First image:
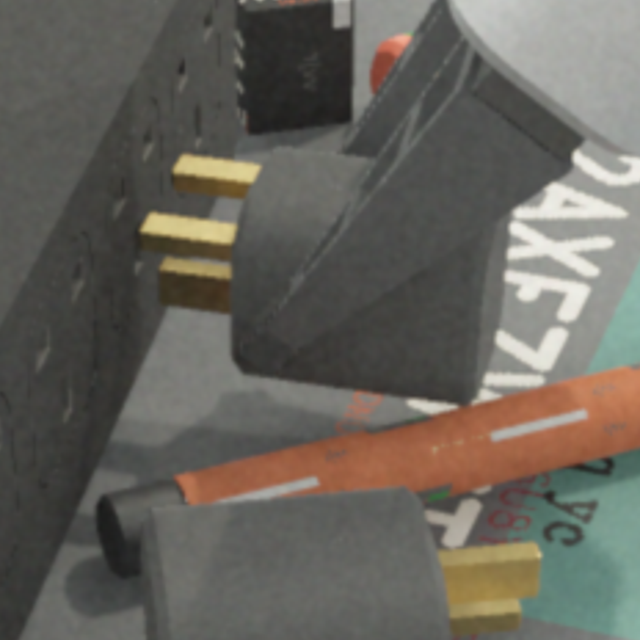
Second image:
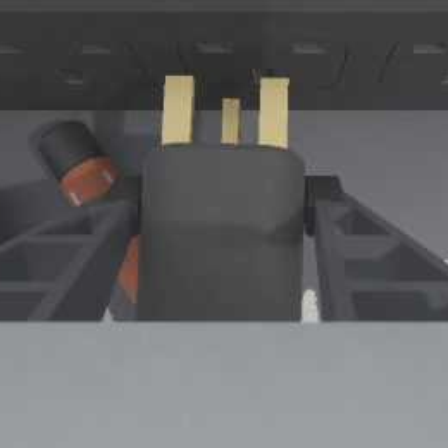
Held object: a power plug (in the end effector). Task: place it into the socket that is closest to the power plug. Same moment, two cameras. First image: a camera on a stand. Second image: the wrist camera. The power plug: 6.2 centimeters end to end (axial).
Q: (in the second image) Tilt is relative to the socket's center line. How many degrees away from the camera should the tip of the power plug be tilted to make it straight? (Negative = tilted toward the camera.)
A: 1.6°
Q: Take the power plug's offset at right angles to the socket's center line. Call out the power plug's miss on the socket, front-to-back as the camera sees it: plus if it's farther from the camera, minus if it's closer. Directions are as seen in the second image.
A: +2.0 mm
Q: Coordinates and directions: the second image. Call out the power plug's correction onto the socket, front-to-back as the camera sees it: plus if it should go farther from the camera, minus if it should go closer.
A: -2.0 mm
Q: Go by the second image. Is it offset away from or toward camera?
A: Away
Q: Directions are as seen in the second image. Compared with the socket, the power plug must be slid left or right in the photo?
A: Right
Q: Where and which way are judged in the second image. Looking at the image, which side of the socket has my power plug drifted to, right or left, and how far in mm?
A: Left, 8.1 mm
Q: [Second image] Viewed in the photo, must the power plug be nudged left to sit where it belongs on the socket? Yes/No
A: No
